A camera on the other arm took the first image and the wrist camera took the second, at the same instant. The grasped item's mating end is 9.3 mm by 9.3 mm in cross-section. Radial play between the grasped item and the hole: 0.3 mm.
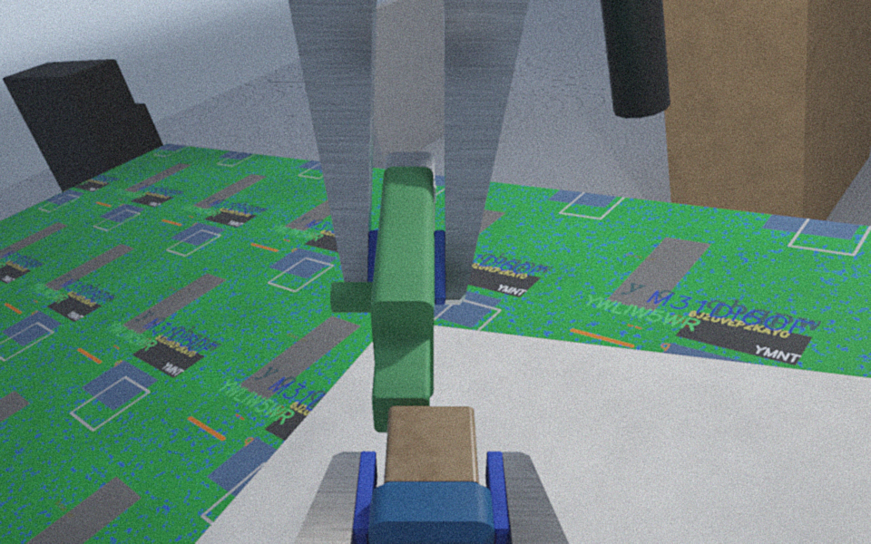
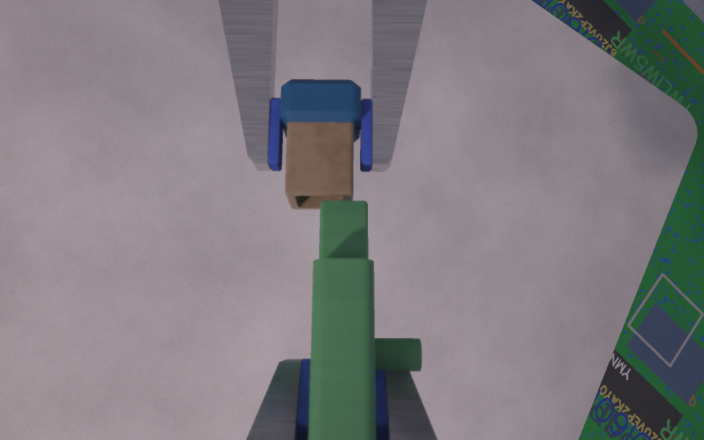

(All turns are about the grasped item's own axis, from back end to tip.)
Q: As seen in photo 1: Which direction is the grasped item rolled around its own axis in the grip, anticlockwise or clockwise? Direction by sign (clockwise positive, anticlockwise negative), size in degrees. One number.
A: 0.0
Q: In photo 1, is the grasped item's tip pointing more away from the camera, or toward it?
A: Toward
